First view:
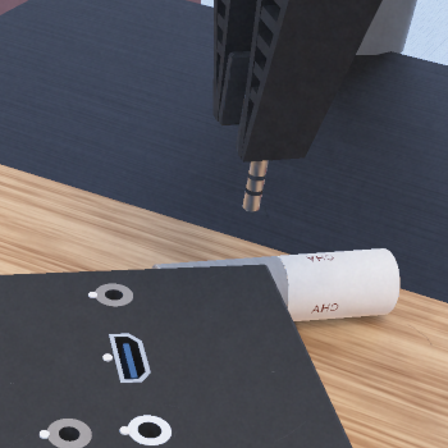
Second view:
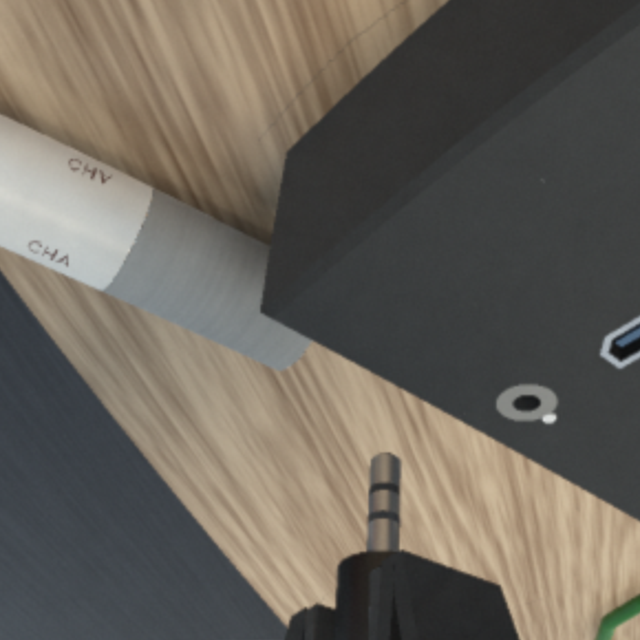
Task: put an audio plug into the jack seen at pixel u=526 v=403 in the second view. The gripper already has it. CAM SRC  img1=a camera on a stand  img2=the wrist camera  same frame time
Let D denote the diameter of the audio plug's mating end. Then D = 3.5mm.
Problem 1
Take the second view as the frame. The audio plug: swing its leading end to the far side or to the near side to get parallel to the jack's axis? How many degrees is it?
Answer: 1 deg to the far side
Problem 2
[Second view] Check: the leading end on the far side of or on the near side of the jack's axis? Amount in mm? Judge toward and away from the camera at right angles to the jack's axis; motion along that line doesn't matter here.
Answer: 20.8 mm to the near side
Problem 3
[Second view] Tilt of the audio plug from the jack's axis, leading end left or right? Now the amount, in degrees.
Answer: 0 deg
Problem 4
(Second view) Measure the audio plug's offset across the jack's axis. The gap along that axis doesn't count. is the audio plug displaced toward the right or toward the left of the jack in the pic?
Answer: toward the left
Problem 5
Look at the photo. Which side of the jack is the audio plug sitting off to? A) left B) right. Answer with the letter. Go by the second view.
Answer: A
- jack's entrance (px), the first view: (114, 294)
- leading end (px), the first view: (250, 209)
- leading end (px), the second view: (386, 458)
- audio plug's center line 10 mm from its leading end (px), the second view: (383, 537)
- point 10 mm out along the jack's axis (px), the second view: (530, 460)
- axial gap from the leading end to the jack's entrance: 22.6 mm
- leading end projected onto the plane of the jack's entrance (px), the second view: (390, 309)
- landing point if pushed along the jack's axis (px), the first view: (233, 294)
